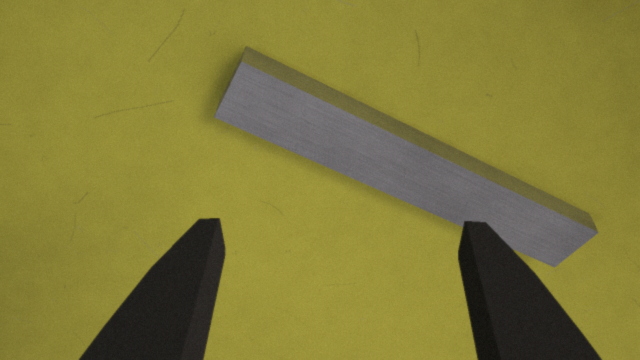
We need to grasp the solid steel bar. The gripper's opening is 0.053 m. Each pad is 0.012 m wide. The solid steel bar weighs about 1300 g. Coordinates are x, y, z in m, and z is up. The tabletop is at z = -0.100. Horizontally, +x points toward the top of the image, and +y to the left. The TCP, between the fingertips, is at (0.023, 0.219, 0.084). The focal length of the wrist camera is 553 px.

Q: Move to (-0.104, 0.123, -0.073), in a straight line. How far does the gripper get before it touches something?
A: All the way

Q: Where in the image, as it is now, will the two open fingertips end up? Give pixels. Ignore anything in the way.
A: (457, 196) and (549, 197)
